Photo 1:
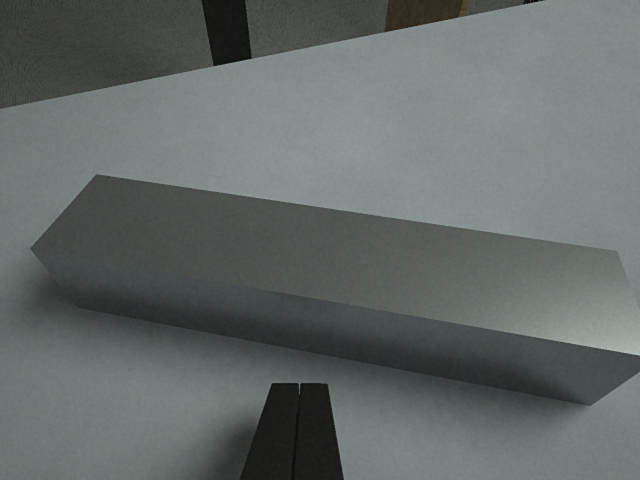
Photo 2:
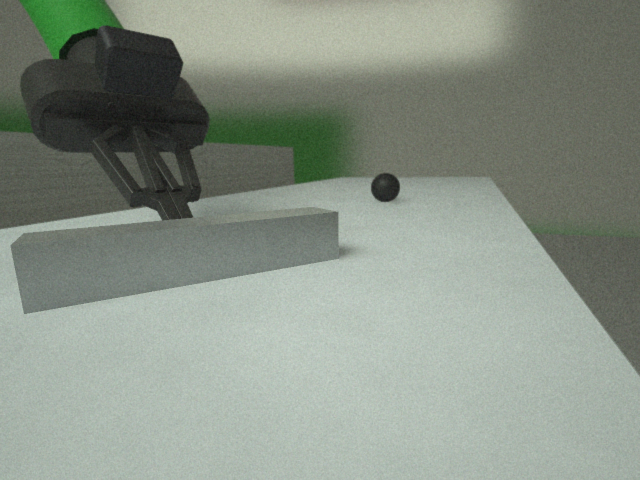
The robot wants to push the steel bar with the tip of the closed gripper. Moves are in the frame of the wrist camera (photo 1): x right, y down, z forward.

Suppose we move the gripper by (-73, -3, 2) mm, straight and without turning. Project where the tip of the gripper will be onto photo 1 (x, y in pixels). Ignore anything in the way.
(22, 385)

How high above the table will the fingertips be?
12 mm

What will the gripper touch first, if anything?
Nothing

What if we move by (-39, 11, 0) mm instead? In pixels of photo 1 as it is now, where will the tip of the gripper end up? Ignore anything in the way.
(148, 442)

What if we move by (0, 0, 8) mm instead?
(300, 389)

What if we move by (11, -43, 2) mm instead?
(341, 234)

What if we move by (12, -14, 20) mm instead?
(342, 328)
